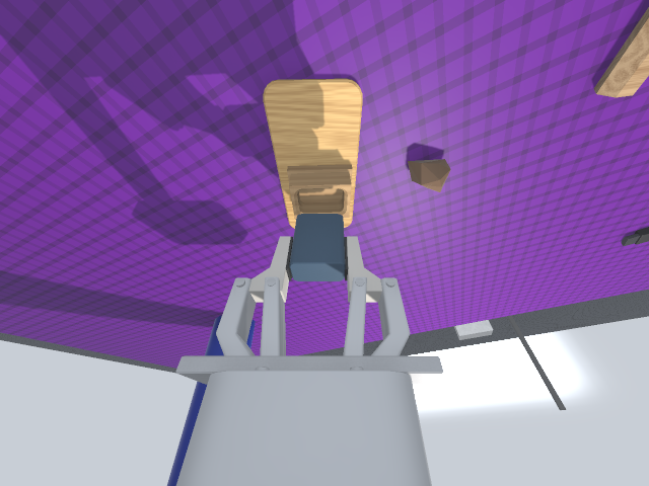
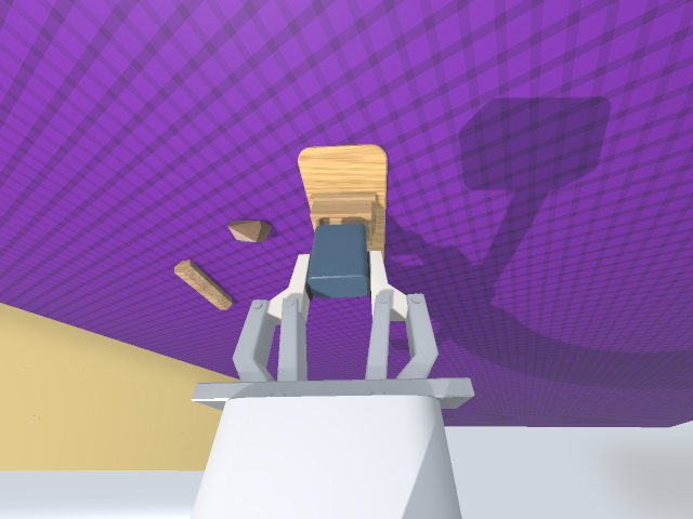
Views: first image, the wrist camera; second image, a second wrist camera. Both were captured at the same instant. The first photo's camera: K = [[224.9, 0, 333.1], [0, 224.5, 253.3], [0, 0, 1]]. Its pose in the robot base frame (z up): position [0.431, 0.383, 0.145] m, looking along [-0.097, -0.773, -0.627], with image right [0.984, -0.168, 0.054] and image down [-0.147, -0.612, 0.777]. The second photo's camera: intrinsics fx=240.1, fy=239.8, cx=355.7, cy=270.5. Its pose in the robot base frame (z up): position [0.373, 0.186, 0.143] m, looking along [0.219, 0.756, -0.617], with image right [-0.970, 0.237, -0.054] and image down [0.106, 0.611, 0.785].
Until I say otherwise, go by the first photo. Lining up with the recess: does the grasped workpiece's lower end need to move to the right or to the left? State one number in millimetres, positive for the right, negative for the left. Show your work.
Leading end at (320, 224), recess at (321, 203)
Gap along the axis ≈ 12.0 mm
Pushed straight in, it lands at (320, 212)
Its miss has a component of 1.5 px to the left
Scale that way ≈ 1.47 px/mm
Offset = 1.5 / 1.47 = 1.0 mm
Answer: 1.0
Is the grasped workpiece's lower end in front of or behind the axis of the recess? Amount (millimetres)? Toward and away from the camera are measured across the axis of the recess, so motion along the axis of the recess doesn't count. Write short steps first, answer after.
The first photo: leading end at (320, 224), recess at (321, 203)
The second photo: leading end at (341, 235), recess at (342, 231)
Let g be the gap along the axis, d the offset away from the first photo's camera, and s the offset to the right in the first photo
s ≈ -1.0 mm
In the first photo it looks 13.3 mm out along the axis: 0.62 g + 0.78 d = 13.3
In the second photo it looks 2.6 mm out along the axis: 0.68 g - 0.72 d + 0.14 s = 2.6
Solving: g = 12.0 mm, d = 7.5 mm
Answer: Behind, 7.5 mm
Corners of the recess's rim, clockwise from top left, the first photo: (296, 191), (344, 190), (343, 213), (299, 215)
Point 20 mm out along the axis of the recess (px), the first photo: (322, 224)
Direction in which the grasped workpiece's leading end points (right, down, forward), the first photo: [0.00, -0.78, 0.62]
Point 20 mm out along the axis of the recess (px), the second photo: (340, 253)
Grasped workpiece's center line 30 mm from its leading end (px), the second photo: (339, 274)
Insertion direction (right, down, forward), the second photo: [0.05, -0.78, 0.62]
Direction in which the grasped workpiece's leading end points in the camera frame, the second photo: [0.00, -0.78, 0.62]
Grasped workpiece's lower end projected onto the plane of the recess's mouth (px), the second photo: (343, 222)
